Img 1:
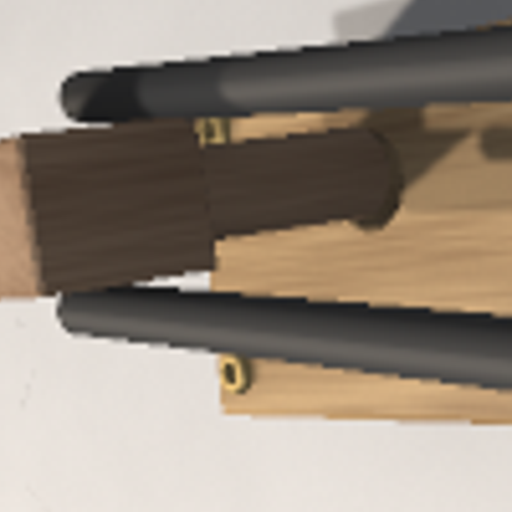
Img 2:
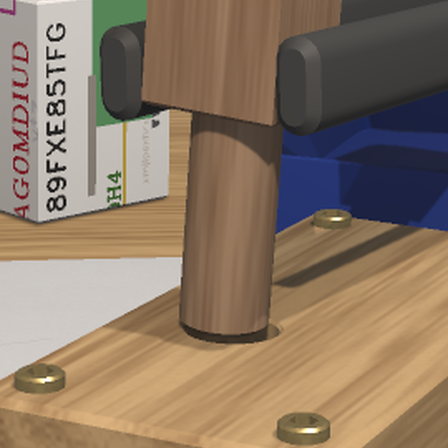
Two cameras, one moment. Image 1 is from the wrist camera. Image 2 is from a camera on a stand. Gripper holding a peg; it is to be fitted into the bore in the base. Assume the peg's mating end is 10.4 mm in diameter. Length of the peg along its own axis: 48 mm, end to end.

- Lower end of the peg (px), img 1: [362, 171]
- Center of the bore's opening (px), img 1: [368, 181]
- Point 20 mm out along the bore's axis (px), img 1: [222, 188]
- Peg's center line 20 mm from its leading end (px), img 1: [215, 191]
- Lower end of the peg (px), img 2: [223, 323]
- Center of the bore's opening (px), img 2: [233, 328]
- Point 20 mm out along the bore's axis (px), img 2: [236, 159]
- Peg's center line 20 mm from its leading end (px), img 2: [235, 157]
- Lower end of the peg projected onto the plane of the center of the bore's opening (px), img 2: [223, 327]
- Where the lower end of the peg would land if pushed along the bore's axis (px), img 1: [365, 171]
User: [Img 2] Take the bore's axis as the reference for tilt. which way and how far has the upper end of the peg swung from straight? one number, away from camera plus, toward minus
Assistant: -3°
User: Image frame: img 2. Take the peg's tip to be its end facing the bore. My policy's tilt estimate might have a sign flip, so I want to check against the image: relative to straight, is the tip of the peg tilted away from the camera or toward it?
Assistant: The tip is tilted away from the camera.
